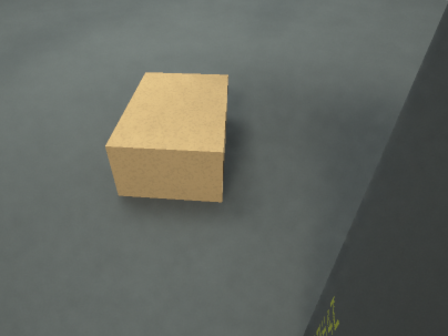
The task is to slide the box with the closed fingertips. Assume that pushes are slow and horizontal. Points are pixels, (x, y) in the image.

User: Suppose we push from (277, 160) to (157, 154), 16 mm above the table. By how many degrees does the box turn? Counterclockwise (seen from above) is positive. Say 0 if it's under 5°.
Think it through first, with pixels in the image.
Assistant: In the image, it goes mostly left.
The center of mass is at (178, 129).
The push's line passes below the center of mass.
Pushing left, below the center of mass, turns it clockwise.
Answer: -44
